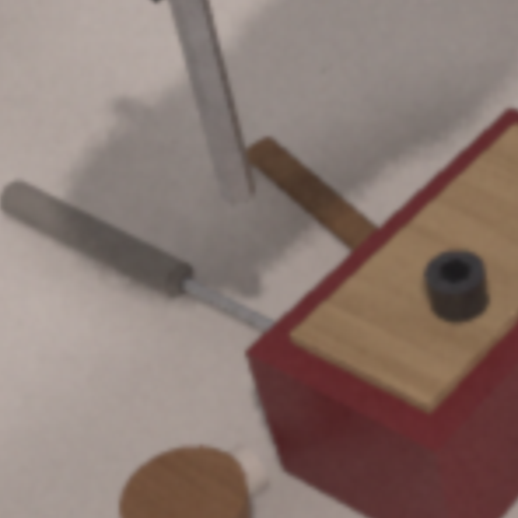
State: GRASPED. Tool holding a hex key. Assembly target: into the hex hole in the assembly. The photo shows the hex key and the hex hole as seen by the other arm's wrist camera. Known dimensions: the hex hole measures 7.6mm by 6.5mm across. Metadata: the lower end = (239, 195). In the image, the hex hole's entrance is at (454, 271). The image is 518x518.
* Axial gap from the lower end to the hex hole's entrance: 20.5 mm

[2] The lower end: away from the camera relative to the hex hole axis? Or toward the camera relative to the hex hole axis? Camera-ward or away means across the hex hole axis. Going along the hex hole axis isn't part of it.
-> Away

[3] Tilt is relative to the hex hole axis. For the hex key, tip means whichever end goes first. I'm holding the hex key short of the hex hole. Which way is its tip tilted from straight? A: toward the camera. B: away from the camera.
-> A

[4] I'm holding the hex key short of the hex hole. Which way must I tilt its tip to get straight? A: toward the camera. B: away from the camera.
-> B
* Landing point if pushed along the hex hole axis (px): (260, 267)

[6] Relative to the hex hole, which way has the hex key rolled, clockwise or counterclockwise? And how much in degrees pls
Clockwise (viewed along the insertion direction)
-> Can't tell exactly from this view: somewhere between 22.0 degrees clockwise and 13.0 degrees counterclockwise. A closer look or another angle would help.

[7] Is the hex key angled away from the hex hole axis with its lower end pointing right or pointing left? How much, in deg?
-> 1.2 degrees left
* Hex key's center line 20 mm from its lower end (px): (218, 115)
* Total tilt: 2.6 degrees
